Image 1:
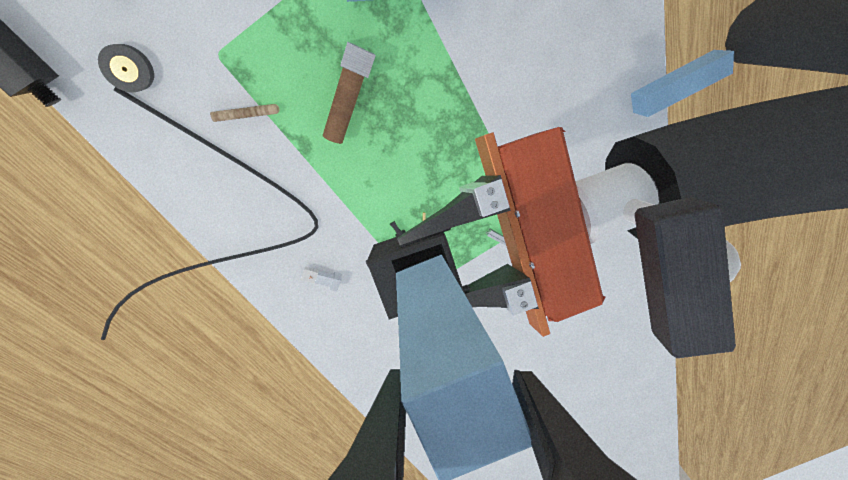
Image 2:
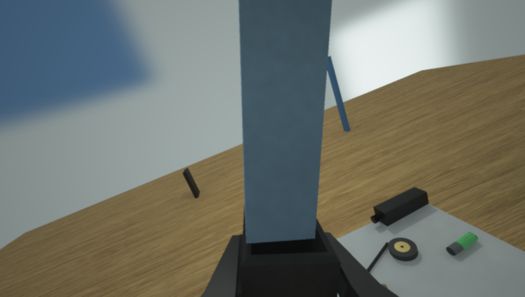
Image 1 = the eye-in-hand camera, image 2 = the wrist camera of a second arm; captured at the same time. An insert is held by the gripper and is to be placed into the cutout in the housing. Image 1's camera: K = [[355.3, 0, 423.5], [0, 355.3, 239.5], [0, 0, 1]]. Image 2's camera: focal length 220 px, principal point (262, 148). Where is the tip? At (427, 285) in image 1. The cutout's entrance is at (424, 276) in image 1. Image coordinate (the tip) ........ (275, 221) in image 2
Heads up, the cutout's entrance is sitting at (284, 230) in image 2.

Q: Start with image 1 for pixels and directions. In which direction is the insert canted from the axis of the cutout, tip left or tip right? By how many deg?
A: left, 2°

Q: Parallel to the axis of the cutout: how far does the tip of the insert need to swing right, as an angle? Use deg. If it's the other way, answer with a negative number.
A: +2

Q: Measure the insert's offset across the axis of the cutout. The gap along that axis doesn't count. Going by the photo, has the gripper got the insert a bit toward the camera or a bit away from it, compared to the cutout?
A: A bit away from the camera, 4.1 mm.

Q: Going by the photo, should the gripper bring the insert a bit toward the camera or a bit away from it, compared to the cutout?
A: A bit toward the camera, 4.1 mm.

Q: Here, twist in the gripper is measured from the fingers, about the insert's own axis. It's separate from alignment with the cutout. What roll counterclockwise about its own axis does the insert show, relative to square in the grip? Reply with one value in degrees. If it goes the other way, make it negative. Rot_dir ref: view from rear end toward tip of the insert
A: +23

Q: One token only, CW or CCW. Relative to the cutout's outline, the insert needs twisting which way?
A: CW

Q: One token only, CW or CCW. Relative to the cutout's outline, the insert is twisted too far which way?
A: CCW

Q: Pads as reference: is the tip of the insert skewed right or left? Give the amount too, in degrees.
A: left, 4°
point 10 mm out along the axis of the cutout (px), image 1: (425, 281)
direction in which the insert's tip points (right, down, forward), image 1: [-0.09, -0.19, 0.98]
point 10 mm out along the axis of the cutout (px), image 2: (284, 211)
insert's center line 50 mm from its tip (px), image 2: (277, 114)
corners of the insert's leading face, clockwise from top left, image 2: (245, 207), (296, 205), (312, 238), (247, 243)
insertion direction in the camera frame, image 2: [0.00, 0.97, 0.24]
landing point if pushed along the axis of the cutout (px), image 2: (275, 230)
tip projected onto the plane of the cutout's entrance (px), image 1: (427, 282)

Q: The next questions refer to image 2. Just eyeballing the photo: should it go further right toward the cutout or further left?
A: It should go further right.
